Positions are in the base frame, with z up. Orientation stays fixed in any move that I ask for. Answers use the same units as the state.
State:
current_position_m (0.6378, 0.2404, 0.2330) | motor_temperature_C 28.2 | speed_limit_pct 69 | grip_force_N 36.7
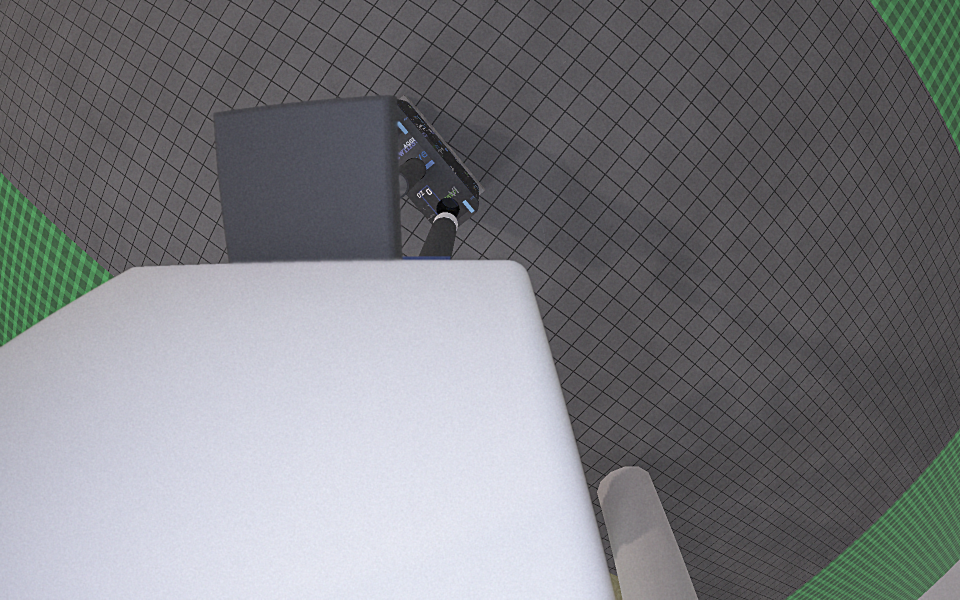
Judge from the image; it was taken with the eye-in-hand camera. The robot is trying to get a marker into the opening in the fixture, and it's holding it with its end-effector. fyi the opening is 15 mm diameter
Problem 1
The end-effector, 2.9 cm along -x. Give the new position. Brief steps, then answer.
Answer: Now at (0.6378, 0.2404, 0.2330)
Move by (-0.0290, 0.0000, 0.0000)
x: 0.6378 - 0.0290 = 0.6088
y: 0.2404 + 0.0000 = 0.2404
z: 0.2330 + 0.0000 = 0.2330
Final answer: (0.6088, 0.2404, 0.2330)
